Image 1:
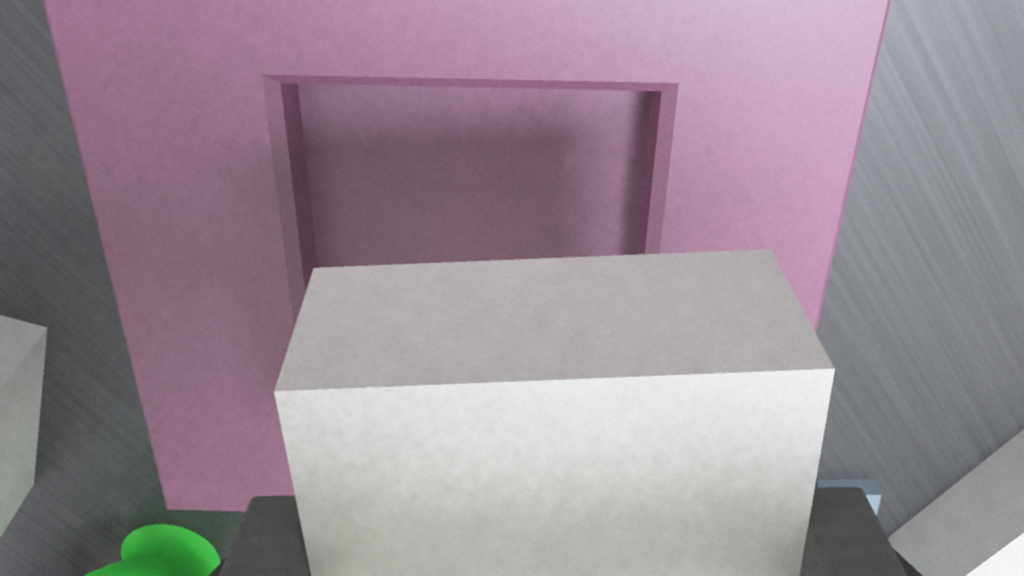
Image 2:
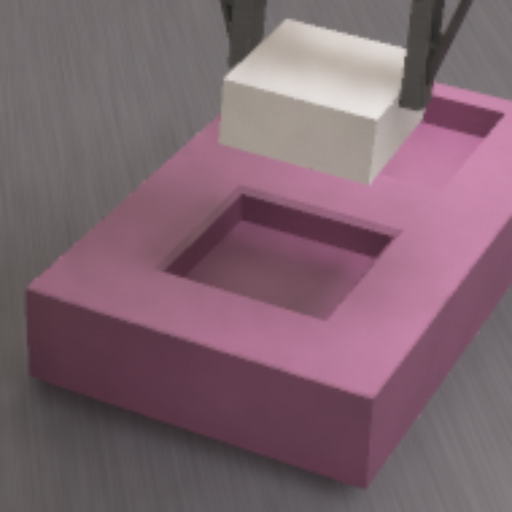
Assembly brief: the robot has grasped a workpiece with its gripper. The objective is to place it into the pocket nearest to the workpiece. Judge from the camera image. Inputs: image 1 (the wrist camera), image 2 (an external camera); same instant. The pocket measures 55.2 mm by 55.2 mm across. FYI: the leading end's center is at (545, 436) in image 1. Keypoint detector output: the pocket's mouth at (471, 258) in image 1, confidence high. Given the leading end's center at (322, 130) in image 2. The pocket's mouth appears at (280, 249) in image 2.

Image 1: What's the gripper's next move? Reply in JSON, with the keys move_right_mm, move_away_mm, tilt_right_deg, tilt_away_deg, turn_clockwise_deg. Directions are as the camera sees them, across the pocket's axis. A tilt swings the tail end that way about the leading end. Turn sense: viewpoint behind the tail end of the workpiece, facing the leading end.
{"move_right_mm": -11.1, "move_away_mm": 2.6, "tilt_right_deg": -2, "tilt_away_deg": 2, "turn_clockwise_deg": 3}
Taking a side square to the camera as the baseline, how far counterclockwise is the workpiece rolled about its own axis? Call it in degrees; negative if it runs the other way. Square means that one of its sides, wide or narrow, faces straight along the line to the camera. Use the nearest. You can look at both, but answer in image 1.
-3
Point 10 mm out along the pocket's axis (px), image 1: (467, 292)
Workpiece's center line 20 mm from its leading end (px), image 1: (556, 566)
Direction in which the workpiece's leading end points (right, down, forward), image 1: [-0.02, -0.51, 0.86]
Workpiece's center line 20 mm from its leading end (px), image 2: (329, 71)
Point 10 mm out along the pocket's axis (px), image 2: (281, 222)
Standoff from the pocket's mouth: 44.6 mm
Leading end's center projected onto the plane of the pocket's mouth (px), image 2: (315, 255)
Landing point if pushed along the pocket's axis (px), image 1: (542, 247)
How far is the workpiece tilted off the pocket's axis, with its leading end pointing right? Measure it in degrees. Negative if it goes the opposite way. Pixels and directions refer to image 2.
-3
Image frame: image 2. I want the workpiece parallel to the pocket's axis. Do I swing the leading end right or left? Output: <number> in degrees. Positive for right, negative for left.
3
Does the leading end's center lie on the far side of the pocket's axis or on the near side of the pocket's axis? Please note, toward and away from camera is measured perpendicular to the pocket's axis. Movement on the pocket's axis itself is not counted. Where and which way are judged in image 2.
Near side
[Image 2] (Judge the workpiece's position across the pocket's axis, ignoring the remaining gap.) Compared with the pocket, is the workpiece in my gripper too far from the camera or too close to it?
It's too close to the camera.
